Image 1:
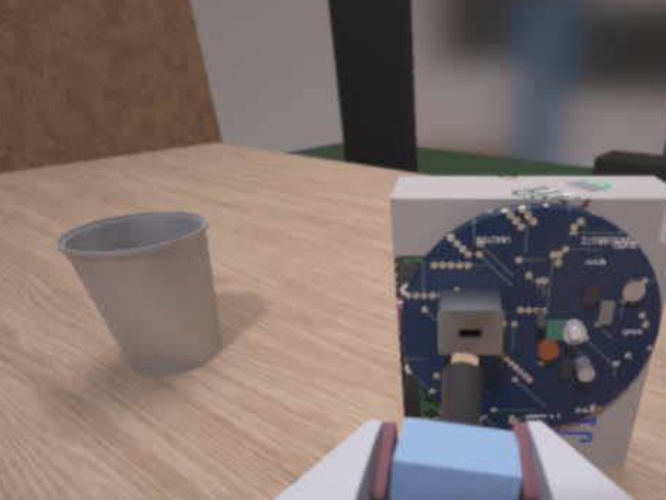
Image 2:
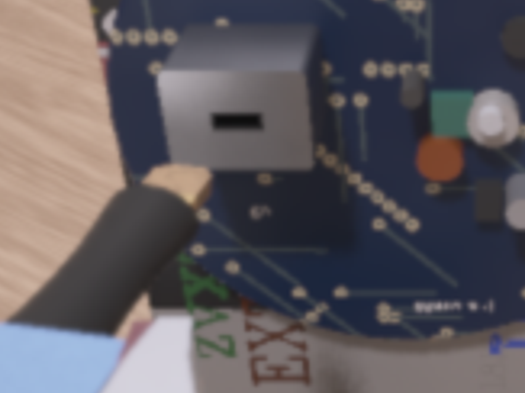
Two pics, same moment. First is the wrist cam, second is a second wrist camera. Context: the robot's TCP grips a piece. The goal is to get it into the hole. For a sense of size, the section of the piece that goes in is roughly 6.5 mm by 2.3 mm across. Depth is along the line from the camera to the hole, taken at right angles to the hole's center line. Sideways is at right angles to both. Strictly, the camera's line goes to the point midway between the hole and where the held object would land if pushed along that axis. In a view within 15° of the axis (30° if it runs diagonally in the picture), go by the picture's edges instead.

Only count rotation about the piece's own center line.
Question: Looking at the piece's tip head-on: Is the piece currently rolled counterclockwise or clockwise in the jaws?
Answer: Counterclockwise

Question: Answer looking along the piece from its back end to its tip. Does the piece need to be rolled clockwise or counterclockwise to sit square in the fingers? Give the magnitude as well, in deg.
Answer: Counterclockwise, 7°
